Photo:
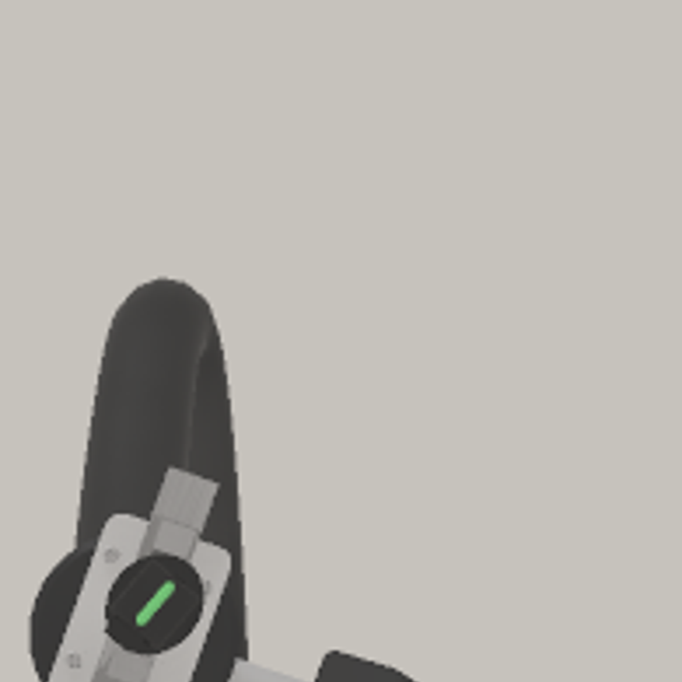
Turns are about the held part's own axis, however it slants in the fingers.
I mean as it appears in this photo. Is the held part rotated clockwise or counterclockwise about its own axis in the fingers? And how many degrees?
clockwise, 20°
